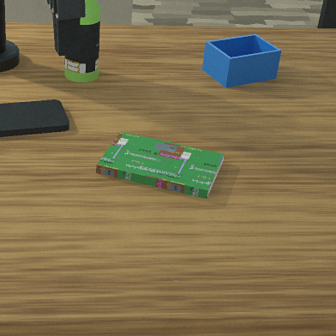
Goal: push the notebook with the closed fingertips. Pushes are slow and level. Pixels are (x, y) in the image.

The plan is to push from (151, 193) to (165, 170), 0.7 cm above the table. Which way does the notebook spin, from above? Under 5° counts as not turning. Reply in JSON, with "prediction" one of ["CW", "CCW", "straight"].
{"prediction": "CCW"}
